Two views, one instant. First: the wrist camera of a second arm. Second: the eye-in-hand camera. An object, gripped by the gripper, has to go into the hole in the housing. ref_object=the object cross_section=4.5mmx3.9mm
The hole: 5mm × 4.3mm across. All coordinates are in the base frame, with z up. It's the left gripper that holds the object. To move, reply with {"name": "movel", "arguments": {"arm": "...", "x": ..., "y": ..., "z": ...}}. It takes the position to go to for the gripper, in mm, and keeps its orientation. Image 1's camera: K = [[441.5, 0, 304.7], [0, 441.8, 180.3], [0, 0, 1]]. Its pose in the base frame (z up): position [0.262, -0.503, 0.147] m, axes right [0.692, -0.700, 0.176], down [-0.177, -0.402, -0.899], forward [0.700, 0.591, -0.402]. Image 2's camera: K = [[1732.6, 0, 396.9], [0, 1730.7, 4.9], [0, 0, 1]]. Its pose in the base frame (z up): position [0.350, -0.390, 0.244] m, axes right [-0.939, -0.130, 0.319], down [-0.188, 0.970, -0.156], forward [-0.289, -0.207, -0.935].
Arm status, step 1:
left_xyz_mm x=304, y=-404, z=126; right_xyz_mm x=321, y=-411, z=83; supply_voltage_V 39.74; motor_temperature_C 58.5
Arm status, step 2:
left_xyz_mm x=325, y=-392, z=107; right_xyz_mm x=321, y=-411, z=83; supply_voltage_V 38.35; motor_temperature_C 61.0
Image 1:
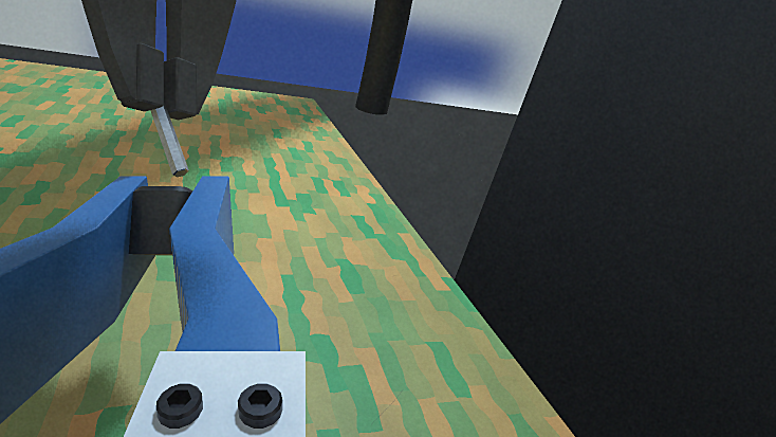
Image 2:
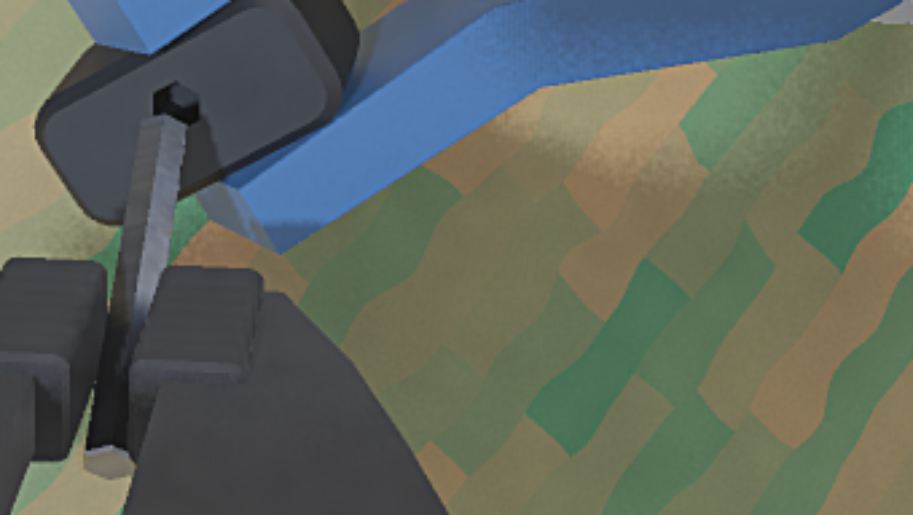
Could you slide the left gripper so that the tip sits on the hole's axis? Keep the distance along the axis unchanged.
{"name": "movel", "arguments": {"arm": "left", "x": 325, "y": -392, "z": 107}}
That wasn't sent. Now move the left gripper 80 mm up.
{"name": "movel", "arguments": {"arm": "left", "x": 325, "y": -392, "z": 187}}
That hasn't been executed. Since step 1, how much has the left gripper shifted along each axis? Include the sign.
x=21, y=12, z=-19
